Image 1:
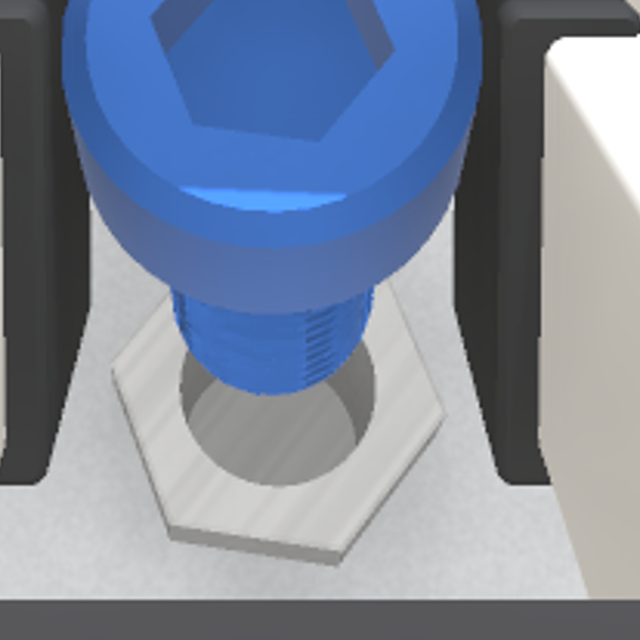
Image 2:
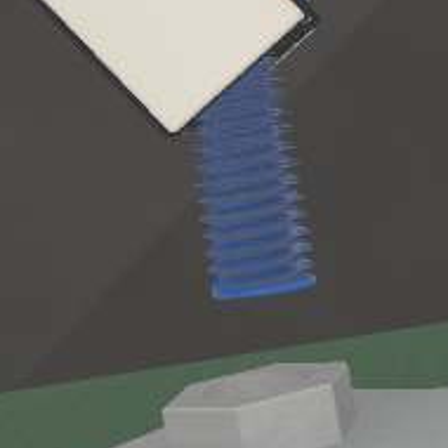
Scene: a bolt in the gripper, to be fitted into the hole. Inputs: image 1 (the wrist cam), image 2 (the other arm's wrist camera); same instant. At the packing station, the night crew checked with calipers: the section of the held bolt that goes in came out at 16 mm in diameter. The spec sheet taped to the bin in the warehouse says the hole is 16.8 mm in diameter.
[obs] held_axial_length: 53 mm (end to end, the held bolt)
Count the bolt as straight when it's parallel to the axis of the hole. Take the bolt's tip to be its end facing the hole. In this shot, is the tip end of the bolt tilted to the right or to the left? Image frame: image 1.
It's tilted to the right.
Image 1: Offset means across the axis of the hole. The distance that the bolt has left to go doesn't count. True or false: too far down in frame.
False
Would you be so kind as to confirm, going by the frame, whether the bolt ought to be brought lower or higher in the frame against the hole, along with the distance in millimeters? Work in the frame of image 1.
Lower, 3.7 mm
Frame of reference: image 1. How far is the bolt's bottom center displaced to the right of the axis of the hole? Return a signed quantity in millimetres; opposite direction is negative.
-0.9
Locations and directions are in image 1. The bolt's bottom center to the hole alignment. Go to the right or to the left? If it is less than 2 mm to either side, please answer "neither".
neither
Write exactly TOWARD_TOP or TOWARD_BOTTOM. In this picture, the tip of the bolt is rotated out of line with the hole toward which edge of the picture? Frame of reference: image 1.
TOWARD_BOTTOM
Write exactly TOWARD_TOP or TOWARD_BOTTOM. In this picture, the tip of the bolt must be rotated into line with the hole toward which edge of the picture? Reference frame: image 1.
TOWARD_TOP
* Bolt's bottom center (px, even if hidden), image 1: (272, 301)
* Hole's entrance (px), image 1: (278, 386)
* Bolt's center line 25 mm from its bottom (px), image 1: (272, 197)
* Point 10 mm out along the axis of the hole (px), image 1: (281, 359)
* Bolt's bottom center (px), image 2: (264, 289)
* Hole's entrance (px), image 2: (256, 384)
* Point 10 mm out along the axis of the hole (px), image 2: (244, 320)
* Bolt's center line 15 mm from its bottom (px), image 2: (249, 191)
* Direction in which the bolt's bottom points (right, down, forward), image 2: [0.11, 0.98, 0.16]
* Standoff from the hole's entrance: 13.9 mm
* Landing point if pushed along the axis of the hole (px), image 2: (282, 378)
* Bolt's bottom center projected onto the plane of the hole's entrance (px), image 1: (267, 342)
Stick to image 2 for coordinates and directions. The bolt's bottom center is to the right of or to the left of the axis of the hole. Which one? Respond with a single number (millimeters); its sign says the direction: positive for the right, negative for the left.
3.8
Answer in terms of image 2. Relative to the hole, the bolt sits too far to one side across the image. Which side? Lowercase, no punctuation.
right
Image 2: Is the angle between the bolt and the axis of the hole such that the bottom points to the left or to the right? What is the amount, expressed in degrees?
2° left
